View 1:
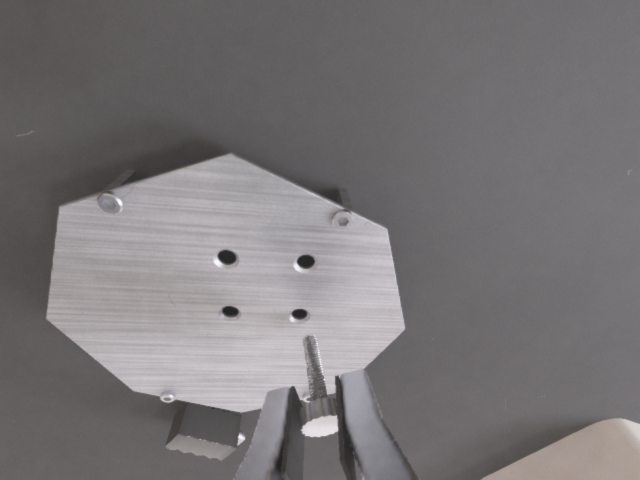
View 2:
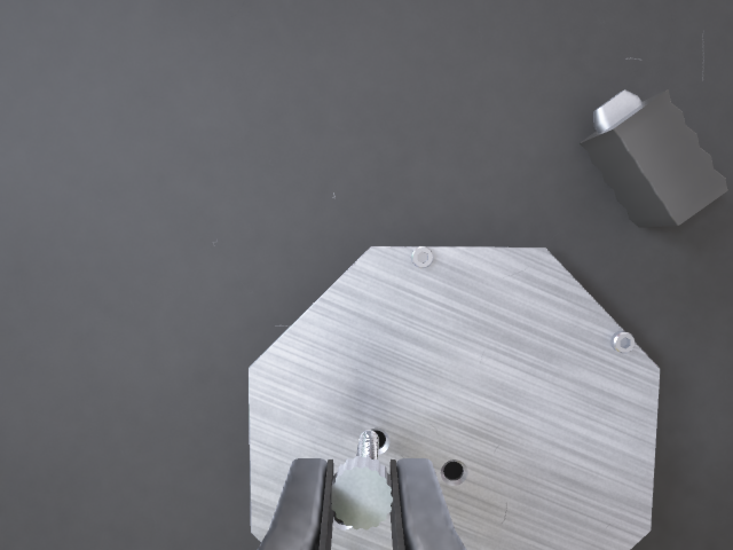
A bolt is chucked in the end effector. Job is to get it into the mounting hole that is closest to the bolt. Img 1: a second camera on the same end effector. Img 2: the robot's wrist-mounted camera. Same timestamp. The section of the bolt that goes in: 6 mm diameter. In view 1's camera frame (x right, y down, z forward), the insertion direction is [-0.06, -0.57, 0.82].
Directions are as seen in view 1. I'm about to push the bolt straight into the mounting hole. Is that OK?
Not yet. Tilt the bolt's back end 6° left and 2° towards the camera, pivoting on its tip. Move the bolt 3.8 mm left and 3.9 mm towards the camera. Then guide it straight in.
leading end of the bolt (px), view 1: [309, 338]
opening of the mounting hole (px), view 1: [299, 316]
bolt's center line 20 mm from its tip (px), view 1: [317, 388]
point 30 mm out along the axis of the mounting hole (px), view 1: [300, 387]
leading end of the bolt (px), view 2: [369, 439]
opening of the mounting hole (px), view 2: [376, 441]
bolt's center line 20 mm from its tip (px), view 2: [364, 471]
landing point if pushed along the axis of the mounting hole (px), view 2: [368, 427]
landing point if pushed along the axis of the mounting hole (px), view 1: [308, 322]

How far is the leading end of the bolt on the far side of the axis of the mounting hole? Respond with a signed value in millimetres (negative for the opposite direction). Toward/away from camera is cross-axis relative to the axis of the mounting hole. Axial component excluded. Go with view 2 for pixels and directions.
-5.0

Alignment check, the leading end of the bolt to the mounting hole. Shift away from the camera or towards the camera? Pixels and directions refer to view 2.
away
